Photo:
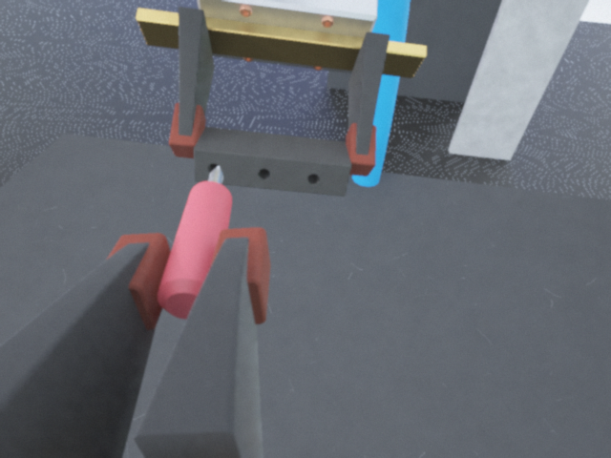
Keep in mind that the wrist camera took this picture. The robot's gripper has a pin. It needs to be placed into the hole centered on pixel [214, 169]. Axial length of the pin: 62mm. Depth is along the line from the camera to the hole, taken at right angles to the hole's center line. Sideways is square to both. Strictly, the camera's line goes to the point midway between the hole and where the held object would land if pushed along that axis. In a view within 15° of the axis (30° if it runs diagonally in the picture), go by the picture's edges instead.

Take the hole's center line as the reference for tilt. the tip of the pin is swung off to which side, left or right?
left
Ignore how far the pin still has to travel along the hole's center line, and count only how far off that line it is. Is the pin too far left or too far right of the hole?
right
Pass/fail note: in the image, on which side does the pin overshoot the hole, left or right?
Right
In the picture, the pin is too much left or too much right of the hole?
Too much right
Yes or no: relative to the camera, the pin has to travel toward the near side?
No
